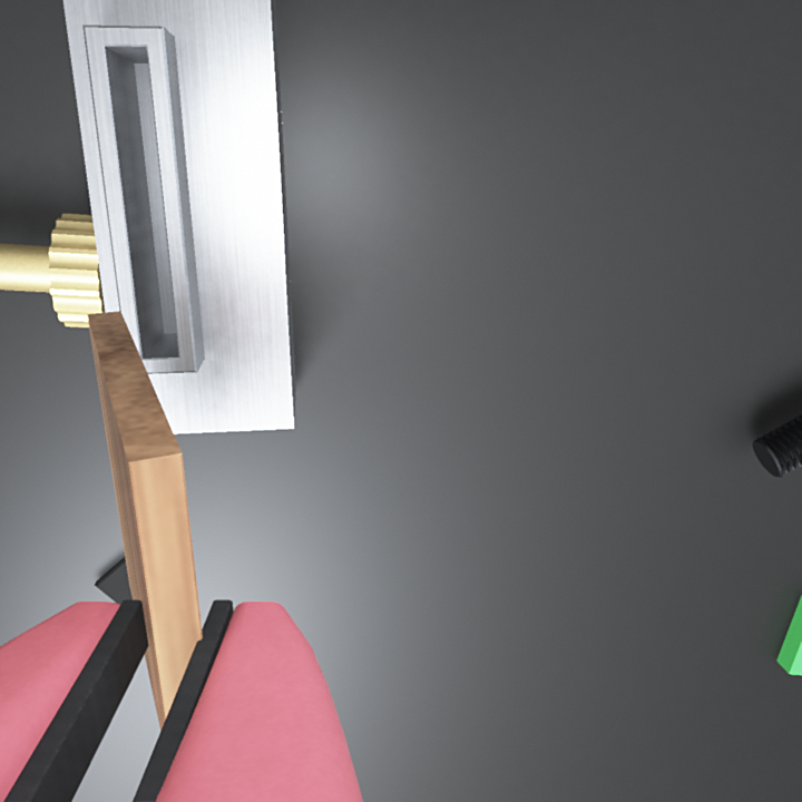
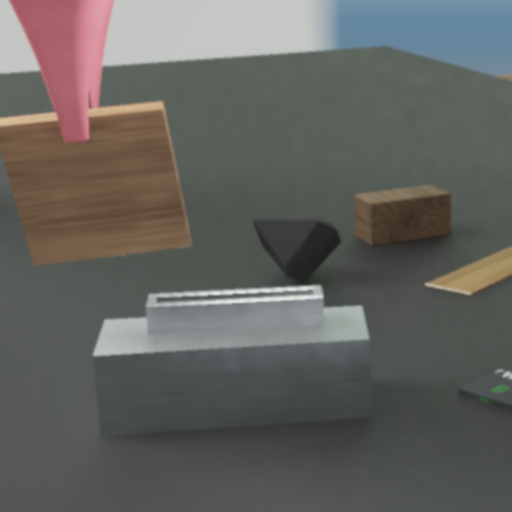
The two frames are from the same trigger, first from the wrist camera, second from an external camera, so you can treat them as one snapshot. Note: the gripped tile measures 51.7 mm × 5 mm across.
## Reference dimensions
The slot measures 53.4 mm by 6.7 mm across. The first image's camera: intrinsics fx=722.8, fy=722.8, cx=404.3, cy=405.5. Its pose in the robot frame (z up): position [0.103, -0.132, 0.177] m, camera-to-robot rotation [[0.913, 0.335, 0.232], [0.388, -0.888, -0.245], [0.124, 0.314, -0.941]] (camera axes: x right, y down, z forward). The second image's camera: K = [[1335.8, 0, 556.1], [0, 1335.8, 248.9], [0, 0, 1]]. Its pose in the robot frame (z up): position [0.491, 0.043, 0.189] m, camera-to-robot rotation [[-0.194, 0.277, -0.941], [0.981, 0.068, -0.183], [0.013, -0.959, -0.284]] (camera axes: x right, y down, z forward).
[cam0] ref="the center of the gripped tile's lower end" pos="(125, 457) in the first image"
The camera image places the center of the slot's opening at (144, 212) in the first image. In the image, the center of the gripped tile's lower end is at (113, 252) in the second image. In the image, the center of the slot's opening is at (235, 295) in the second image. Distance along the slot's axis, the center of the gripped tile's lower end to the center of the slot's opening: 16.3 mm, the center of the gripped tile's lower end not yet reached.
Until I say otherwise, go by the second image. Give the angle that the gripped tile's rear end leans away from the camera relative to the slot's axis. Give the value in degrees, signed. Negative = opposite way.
-18.3
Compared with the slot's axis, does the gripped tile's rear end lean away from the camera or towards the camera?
towards
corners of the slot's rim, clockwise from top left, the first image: (104, 45), (146, 46), (178, 357), (142, 359)
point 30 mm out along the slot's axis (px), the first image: (97, 226)
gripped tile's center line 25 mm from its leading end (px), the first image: (145, 530)
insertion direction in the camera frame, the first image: [-0.12, -0.31, 0.94]
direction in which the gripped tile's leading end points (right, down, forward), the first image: [-0.43, -0.37, 0.82]
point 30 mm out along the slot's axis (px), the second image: (231, 211)
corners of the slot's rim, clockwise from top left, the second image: (157, 296), (313, 288), (313, 293), (155, 302)
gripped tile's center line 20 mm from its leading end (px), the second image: (101, 203)
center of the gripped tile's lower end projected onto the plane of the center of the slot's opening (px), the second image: (117, 297)
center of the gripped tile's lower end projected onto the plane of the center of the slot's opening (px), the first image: (145, 425)
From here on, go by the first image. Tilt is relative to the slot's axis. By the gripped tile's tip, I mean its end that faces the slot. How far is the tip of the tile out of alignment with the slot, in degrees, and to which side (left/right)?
18.6 degrees, left
